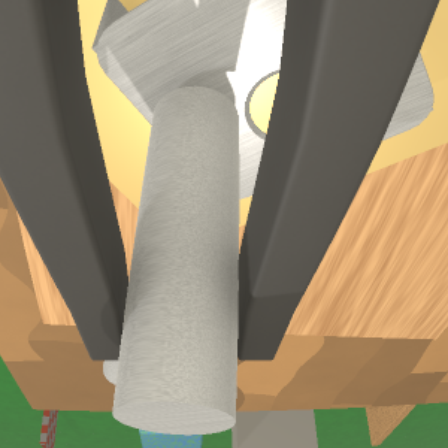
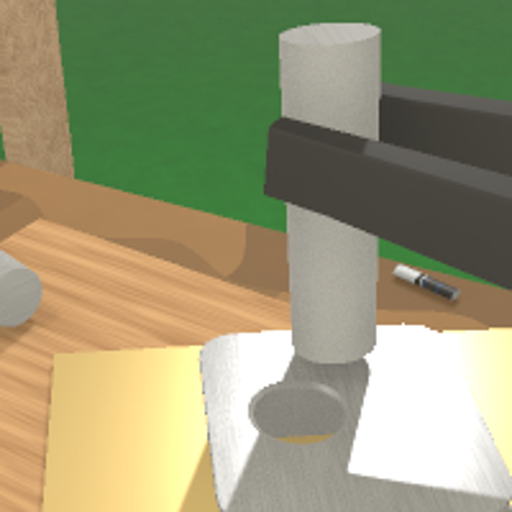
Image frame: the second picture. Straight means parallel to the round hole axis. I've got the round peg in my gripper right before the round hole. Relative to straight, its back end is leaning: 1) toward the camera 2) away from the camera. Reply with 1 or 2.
2

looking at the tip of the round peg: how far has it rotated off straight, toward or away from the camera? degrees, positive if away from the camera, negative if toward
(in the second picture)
-6°

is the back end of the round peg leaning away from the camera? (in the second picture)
yes

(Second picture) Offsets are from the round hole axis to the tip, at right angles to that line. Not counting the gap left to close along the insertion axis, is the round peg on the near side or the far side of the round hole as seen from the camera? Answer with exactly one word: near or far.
far

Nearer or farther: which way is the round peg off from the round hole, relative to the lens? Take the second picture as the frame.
Farther

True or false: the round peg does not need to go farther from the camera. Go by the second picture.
True

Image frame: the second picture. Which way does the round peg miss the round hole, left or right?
right

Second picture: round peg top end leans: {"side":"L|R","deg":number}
{"side":"L","deg":5}

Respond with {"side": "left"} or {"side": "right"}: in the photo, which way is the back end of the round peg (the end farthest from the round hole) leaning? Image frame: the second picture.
{"side": "left"}
